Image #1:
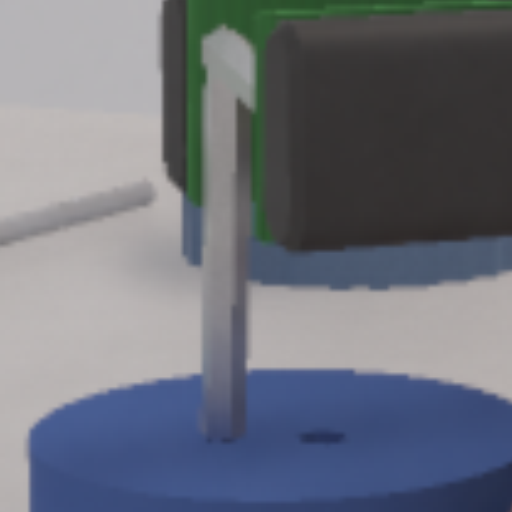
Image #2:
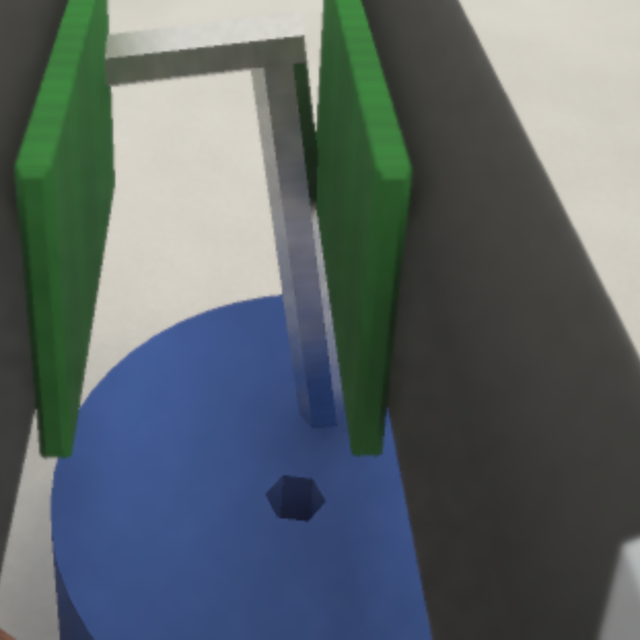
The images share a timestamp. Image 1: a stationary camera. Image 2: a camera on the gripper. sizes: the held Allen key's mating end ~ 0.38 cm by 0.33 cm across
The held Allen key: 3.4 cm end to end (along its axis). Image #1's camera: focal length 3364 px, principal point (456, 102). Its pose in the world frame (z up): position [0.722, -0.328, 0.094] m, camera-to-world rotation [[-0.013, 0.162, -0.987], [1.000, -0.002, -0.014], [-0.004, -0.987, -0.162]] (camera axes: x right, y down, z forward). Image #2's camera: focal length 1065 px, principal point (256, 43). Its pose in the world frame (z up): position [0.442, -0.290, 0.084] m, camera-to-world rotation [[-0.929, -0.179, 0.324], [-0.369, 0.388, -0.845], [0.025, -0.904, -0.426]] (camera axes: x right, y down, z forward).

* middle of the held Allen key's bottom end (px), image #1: (223, 434)
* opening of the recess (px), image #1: (323, 437)
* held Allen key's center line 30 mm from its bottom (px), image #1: (229, 79)
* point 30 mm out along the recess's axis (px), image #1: (319, 70)
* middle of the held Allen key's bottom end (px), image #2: (323, 413)
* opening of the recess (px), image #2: (295, 497)
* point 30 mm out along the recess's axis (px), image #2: (316, 130)
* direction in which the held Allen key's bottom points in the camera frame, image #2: [0.12, 0.90, 0.41]
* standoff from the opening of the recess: 0.4 mm
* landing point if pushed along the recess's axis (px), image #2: (323, 417)
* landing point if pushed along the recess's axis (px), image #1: (223, 439)
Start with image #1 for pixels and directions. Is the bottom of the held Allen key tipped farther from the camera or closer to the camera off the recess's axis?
farther
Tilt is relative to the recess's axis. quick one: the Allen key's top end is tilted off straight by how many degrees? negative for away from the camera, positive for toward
+8°
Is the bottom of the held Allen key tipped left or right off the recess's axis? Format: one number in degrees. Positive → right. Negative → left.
-2
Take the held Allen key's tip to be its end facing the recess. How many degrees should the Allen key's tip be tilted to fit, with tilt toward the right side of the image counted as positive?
2°
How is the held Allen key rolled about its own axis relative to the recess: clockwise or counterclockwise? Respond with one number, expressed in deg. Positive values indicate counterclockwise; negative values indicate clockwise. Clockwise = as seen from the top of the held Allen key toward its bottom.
8
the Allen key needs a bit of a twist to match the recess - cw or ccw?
cw
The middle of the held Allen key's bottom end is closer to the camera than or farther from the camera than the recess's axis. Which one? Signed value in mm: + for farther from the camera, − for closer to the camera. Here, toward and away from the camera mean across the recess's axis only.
0.0
